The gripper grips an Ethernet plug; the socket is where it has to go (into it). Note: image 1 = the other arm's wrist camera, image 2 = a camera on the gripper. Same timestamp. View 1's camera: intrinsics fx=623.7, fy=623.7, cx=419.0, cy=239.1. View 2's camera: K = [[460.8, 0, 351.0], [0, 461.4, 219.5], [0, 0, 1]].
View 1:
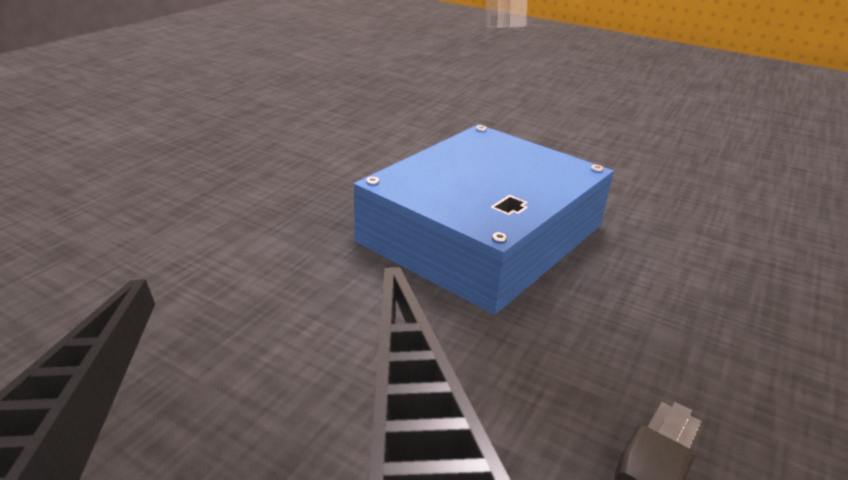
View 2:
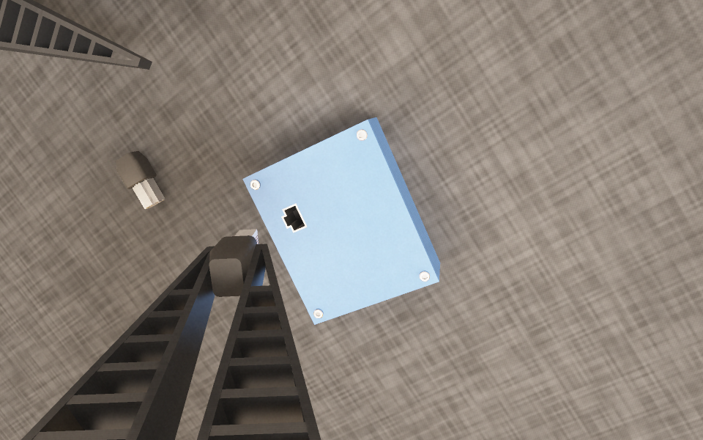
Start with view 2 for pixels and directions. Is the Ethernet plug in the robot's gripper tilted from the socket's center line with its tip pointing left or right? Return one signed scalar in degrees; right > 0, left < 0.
-11
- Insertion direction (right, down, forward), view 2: [0.20, -0.25, 0.95]
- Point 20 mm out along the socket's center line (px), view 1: (515, 158)
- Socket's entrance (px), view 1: (509, 204)
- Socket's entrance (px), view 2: (294, 218)
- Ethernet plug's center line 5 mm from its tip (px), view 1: (506, 11)
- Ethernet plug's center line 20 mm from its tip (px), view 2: (237, 263)
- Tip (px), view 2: (250, 243)
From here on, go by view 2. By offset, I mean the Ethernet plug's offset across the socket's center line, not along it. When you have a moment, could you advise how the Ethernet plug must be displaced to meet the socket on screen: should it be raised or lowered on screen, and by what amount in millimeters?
Lowered, 7 mm
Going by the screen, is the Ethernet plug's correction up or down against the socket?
The correction is down on the screen.
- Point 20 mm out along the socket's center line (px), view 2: (281, 228)
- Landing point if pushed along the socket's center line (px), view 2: (303, 204)
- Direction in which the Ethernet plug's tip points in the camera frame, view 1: [0.03, 0.93, 0.38]
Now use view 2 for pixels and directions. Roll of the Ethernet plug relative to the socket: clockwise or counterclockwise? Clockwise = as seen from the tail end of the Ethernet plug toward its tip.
Clockwise
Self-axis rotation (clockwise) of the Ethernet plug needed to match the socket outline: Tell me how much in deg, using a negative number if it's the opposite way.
-22
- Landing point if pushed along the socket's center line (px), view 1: (486, 201)
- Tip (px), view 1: (506, 27)
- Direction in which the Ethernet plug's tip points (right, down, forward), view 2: [0.01, -0.27, 0.96]
